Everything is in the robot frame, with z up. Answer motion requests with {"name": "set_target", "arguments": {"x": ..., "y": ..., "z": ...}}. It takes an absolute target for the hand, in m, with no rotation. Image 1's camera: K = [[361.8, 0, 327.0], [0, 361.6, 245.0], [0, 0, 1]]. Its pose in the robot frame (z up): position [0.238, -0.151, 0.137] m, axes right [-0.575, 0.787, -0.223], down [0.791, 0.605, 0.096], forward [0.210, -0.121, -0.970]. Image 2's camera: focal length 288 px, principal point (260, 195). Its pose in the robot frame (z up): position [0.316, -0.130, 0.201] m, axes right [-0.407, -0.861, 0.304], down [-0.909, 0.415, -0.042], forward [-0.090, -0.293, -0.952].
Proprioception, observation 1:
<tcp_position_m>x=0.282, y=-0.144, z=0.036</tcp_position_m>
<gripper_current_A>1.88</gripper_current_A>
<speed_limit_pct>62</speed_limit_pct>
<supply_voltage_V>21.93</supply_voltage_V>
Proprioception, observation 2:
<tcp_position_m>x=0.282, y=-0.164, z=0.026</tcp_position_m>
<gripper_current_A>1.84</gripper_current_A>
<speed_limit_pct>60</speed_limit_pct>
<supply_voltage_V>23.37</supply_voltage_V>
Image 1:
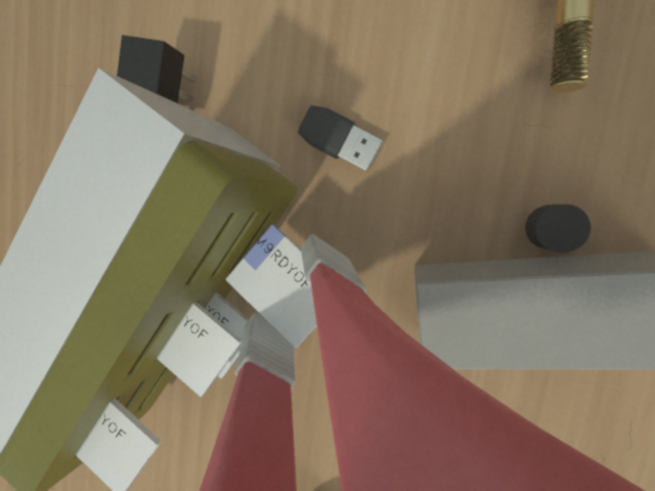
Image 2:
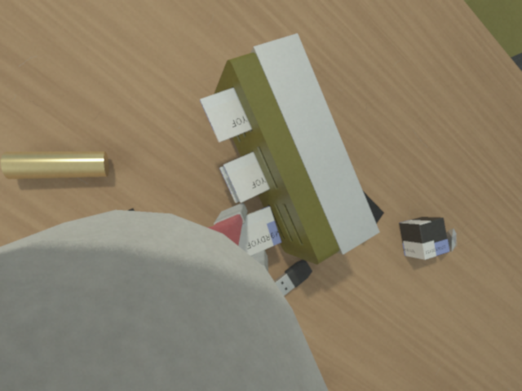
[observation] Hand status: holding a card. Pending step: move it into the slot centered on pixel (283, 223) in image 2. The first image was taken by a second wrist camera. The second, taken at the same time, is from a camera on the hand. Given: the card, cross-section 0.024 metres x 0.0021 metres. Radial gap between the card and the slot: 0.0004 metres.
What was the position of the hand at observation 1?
x=0.282, y=-0.144, z=0.036

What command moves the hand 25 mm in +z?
{"name": "set_target", "arguments": {"x": 0.282, "y": -0.164, "z": 0.051}}

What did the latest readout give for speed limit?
60%
